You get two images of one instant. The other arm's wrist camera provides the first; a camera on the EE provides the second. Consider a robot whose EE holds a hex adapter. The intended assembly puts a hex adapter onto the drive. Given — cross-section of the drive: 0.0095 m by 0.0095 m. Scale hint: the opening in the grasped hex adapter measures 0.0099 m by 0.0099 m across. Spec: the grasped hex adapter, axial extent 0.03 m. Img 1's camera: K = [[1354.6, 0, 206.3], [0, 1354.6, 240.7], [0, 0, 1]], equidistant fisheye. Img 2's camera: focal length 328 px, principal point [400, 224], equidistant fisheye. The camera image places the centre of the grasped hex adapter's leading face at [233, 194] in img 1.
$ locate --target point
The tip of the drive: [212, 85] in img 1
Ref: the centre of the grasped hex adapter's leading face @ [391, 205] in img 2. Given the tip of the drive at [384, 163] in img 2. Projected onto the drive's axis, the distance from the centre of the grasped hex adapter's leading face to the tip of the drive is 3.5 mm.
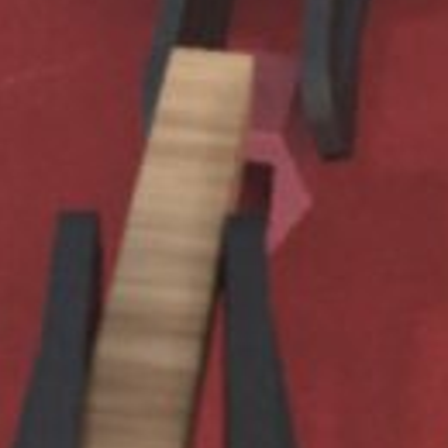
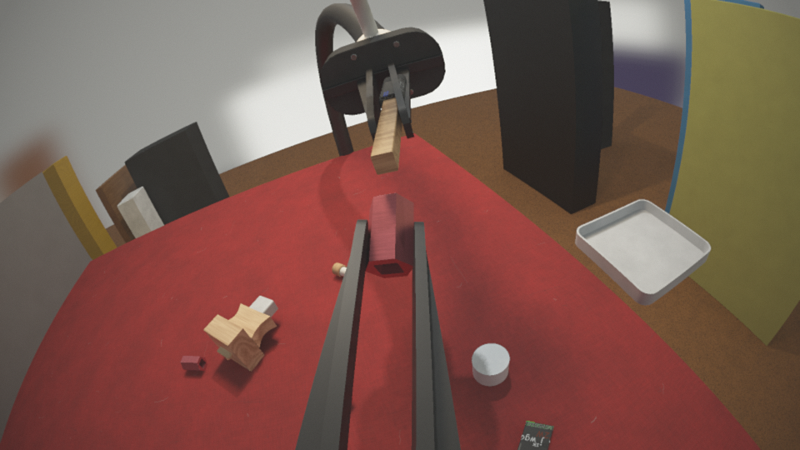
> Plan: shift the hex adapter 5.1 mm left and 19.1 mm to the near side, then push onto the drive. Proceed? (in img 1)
Not yet. Tilt the hex adapter's back end 5 degrees left and 16 degrees to the near side, pivoting on its leading end. Then make that move, and push it straight on.
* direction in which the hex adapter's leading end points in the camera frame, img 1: [-0.17, 0.45, -0.88]
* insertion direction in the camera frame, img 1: [-0.13, 0.68, -0.72]
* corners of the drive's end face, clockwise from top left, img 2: [370, 156], [392, 151], [398, 170], [377, 175]
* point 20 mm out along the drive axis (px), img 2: [380, 192]
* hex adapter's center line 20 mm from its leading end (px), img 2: [389, 246]
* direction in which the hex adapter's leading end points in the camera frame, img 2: [0.01, -0.86, 0.52]
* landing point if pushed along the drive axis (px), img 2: [391, 200]
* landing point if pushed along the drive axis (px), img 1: [230, 212]
